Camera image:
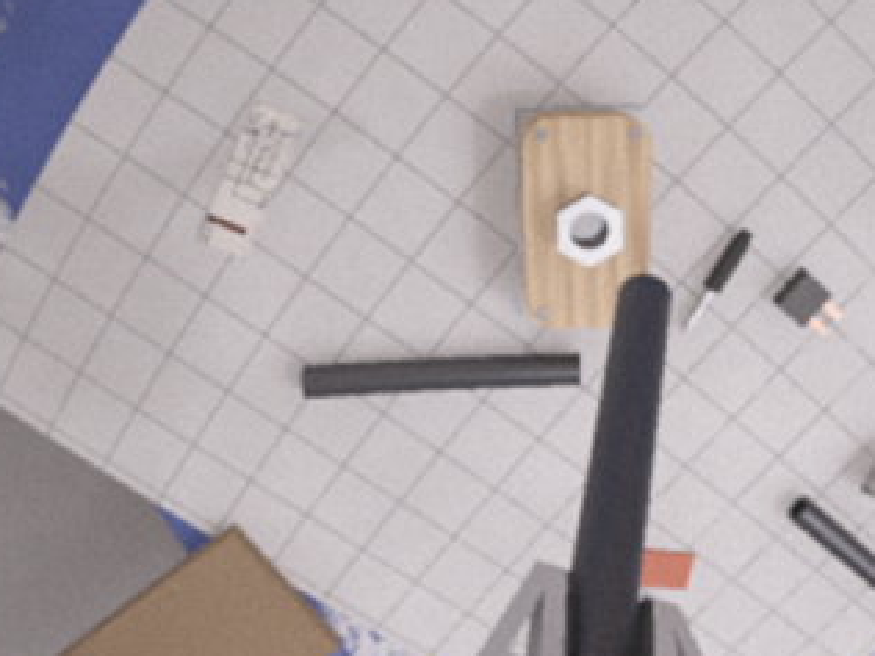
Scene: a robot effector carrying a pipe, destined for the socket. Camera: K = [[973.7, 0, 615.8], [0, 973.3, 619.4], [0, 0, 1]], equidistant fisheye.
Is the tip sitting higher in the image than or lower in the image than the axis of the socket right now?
Higher
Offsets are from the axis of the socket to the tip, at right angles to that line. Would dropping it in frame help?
Yes
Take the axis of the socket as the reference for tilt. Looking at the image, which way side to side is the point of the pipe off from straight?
Right
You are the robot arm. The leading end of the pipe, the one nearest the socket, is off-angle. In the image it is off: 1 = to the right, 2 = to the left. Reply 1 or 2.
1
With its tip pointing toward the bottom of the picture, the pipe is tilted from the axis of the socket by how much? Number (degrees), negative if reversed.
-20
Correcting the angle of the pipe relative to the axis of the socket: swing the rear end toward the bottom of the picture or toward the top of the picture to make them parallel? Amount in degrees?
20° up
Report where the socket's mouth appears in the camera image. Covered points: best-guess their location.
(589, 231)
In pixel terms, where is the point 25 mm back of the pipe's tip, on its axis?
(634, 367)
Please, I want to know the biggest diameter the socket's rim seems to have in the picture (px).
41
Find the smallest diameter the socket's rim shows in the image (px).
39
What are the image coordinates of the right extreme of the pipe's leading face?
(672, 298)
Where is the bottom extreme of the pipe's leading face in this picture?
(645, 316)
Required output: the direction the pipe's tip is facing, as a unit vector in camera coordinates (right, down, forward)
[0.10, -0.82, 0.56]
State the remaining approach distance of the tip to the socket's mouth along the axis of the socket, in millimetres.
Hard to tell when looking along the axis: probably 65 to 97 mm. A side view would settle it.
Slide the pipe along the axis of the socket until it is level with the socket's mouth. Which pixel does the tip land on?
(596, 215)
